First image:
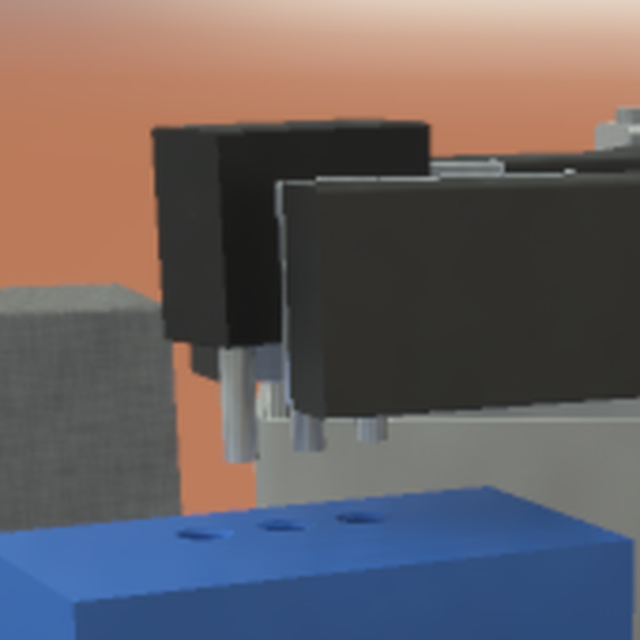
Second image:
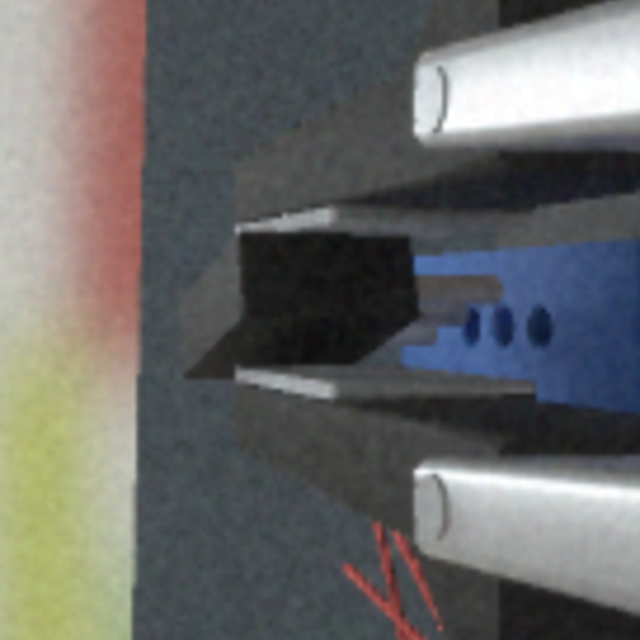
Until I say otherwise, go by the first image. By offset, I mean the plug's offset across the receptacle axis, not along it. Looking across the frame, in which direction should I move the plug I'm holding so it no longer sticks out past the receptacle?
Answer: To the left.

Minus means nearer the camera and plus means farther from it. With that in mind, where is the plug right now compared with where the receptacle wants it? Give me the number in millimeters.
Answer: +2.8 mm
